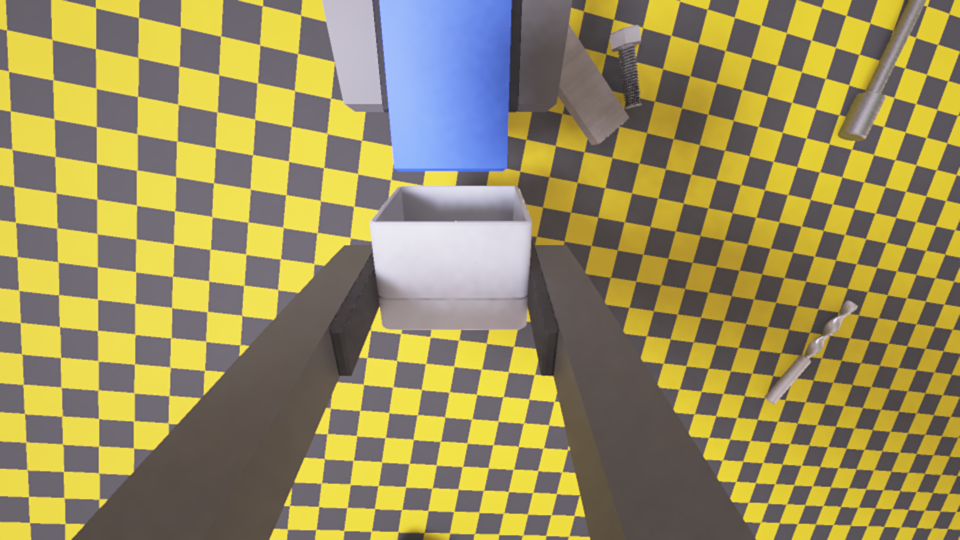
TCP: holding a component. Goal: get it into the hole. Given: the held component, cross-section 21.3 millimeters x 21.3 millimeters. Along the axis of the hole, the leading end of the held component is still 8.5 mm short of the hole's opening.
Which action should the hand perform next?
It's lined up and straight, so guide it straight in.
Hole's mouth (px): [454, 201]
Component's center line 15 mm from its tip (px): [451, 85]
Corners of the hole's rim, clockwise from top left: [401, 186], [514, 186], [526, 221], [374, 221]
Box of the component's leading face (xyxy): [398, 154, 503, 171]
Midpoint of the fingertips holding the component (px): [452, 110]
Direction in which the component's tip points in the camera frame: [0.00, 0.91, 0.42]
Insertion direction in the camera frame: [0.00, 0.91, 0.42]
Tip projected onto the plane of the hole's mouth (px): [454, 201]
